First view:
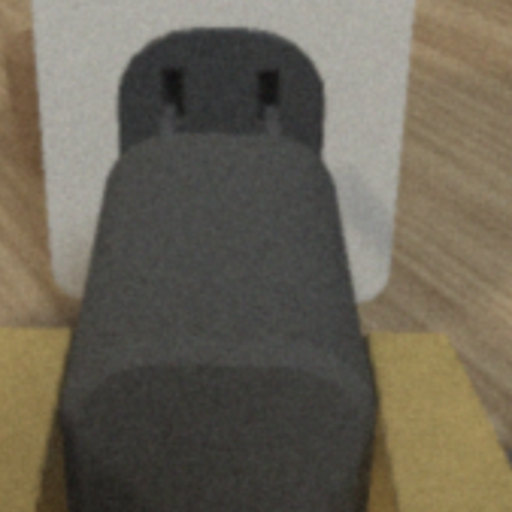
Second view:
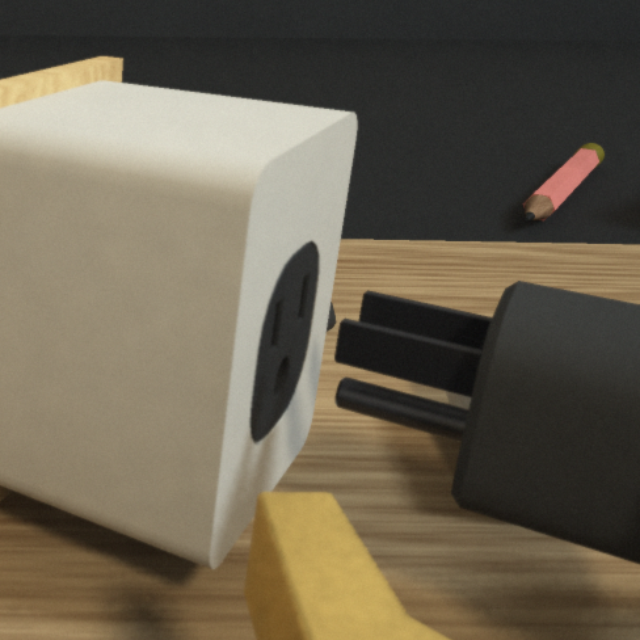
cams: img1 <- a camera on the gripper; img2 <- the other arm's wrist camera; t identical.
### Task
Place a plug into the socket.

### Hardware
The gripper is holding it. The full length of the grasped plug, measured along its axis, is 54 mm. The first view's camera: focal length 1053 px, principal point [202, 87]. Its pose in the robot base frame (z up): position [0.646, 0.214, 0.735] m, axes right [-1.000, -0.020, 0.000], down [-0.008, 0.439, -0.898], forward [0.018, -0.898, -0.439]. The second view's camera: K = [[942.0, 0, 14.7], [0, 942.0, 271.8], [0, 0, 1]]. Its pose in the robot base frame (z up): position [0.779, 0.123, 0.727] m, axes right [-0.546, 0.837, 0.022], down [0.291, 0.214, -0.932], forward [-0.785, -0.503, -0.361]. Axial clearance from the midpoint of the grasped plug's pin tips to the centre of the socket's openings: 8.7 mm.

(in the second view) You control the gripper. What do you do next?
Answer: It's lined up and straight, so slide it straight in.
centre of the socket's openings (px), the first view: [220, 130]
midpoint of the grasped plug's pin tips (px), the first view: [220, 161]
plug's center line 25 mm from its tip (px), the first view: [219, 278]
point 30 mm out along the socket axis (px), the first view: [219, 259]
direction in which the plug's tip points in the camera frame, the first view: [0.02, -0.44, 0.90]
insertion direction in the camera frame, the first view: [0.02, -0.44, 0.90]
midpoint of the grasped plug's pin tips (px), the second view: [344, 356]
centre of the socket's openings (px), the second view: [286, 342]
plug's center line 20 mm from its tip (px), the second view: [491, 393]
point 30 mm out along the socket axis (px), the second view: [501, 397]
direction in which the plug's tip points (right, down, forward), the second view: [-0.84, -0.21, 0.50]
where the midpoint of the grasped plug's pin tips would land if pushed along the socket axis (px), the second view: [286, 341]
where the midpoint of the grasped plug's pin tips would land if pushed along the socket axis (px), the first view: [220, 129]
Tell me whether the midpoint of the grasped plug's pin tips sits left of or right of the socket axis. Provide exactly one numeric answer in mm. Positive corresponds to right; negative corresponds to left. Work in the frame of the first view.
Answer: 0.0
